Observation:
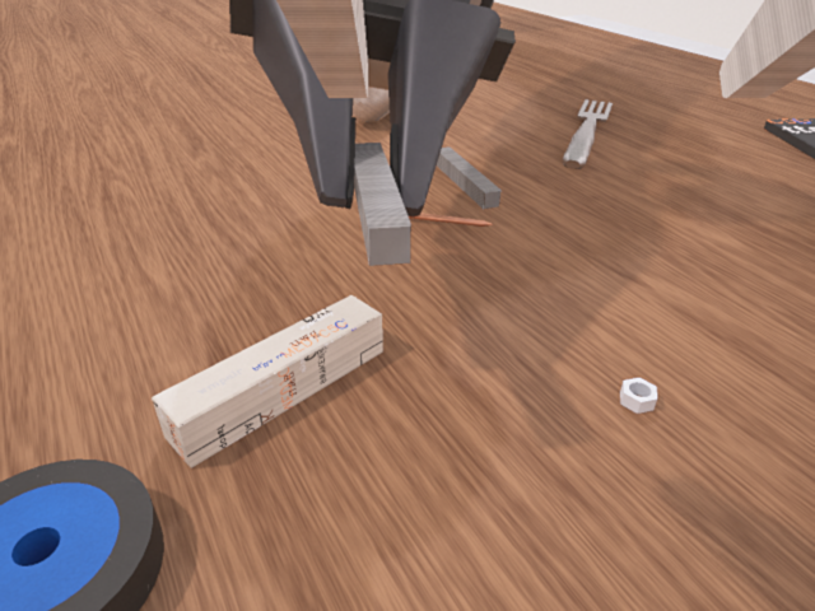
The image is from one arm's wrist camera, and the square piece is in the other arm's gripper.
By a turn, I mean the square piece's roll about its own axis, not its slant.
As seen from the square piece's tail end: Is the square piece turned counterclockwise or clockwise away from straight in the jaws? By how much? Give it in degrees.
clockwise, 11 degrees

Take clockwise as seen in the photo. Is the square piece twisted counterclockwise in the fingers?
yes

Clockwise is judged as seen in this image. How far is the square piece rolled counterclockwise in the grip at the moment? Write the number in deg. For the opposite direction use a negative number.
11

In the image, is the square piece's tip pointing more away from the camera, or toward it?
toward

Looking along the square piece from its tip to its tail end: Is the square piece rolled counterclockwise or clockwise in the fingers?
counterclockwise
